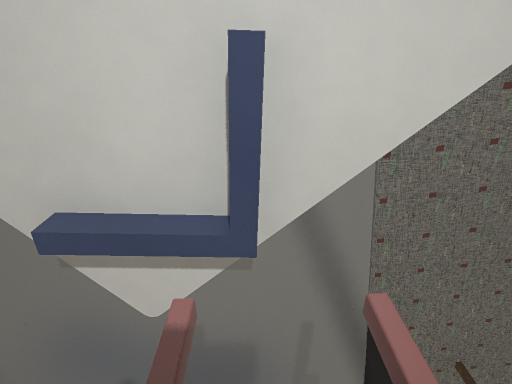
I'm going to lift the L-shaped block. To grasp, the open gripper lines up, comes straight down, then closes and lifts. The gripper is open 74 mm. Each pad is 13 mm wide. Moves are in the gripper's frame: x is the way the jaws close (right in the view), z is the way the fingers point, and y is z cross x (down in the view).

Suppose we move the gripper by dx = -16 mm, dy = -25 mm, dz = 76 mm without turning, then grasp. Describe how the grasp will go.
It's held firmly, and lifts cleanly.
